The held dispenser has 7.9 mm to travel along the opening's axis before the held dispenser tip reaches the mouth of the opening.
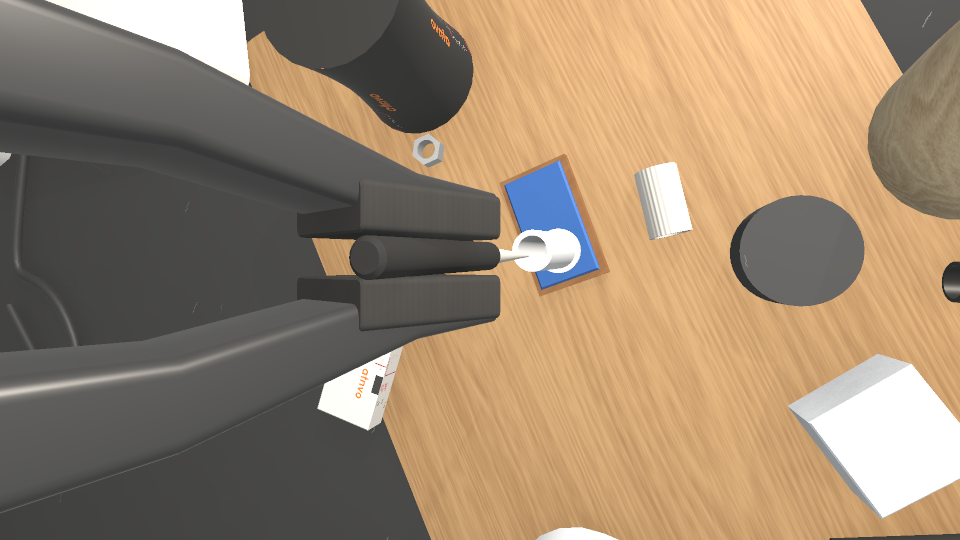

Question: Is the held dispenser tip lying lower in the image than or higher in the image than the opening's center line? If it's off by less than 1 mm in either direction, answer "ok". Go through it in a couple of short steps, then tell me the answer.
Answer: Tip at [527, 255], opening at [532, 250]
Gap along the axis ≈ 7.9 mm
Pushed straight in, it lands at [534, 255]
Its miss has a component of 4.7 px toward the bottom of the picture
Scale that way ≈ 2.74 px/mm
Offset = 4.7 / 2.74 = 1.7 mm
So: Lower
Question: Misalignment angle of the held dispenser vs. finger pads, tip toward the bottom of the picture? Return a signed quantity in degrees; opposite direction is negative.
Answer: -1
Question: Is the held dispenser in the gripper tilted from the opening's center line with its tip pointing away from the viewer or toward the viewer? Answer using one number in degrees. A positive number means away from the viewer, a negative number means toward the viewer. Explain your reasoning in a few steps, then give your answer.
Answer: Tip at [527, 255]
50 mm back along its center line: [472, 256]
If it were straight, that would be at [471, 256]
The difference has a component of 0.9 px toward the viewer
At about 3.52 px/mm, that's 0.9 / 3.52 = 0.3 mm
Its rear end leans asin(0.3 / 50) = 0° that way
So: 0
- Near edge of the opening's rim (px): [547, 250]
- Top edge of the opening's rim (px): [532, 235]
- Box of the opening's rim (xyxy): [517, 235, 547, 266]
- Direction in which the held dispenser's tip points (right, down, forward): [0.37, -0.02, 0.93]
